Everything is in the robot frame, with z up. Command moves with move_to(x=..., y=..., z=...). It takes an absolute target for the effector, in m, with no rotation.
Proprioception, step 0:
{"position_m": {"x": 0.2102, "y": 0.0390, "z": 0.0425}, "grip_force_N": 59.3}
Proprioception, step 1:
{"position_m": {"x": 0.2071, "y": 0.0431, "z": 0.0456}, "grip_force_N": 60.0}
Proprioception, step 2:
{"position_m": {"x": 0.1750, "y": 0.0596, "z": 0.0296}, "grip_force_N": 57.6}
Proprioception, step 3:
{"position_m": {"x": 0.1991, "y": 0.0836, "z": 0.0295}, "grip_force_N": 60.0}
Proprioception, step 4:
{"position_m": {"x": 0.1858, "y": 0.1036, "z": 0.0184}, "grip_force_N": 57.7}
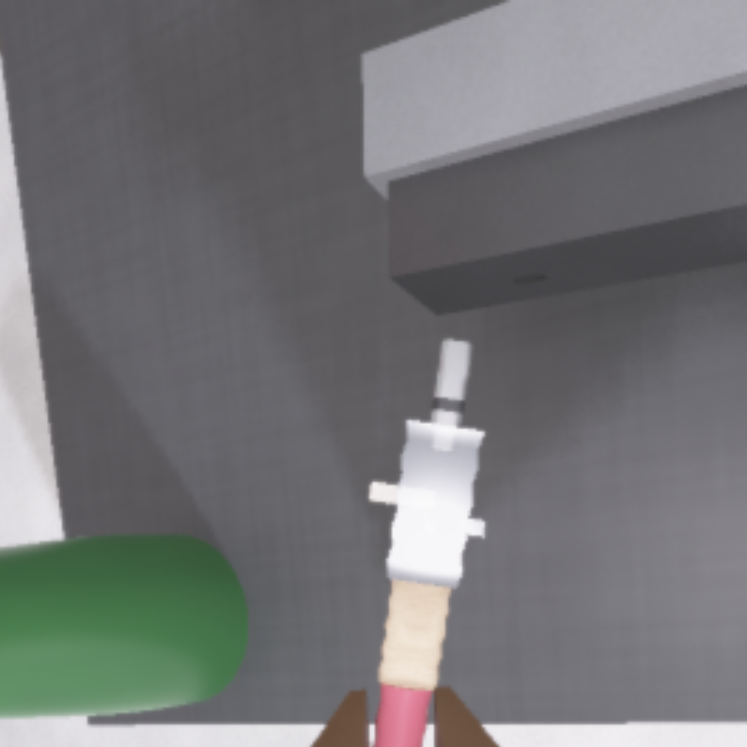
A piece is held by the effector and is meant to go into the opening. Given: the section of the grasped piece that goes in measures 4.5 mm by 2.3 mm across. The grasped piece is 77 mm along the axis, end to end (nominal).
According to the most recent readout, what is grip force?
57.7 N

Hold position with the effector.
move_to(x=0.1858, y=0.1036, z=0.0184)
